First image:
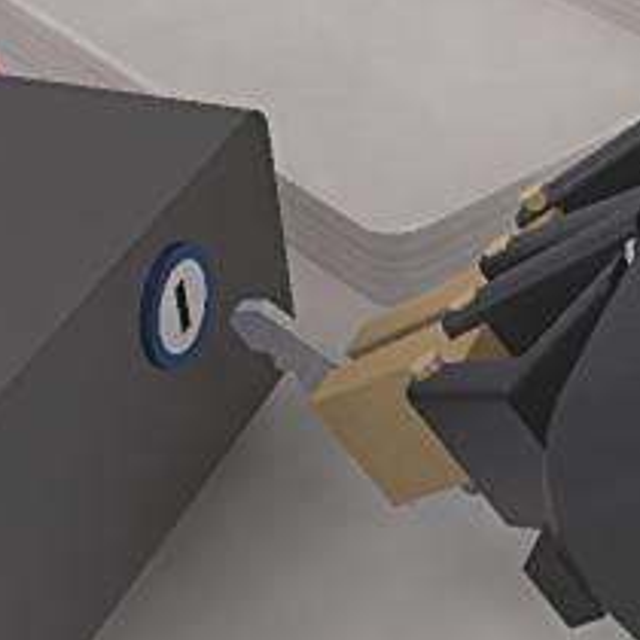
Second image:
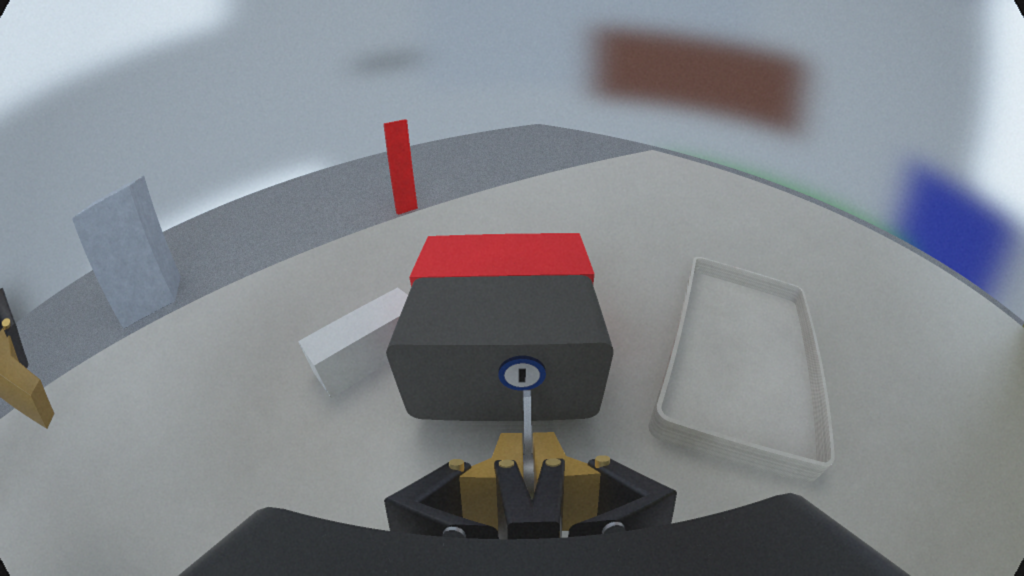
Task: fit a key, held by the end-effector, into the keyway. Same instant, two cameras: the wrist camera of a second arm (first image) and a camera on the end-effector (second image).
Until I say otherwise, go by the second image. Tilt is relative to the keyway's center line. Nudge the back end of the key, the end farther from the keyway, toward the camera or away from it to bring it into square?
Toward the camera

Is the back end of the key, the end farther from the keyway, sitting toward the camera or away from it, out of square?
Away from it

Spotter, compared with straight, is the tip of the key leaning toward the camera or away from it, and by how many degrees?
Toward the camera, 33°

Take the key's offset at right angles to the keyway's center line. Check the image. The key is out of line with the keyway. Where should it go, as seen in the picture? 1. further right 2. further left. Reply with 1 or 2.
2

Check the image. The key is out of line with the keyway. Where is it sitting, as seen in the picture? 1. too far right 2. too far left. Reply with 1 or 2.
1
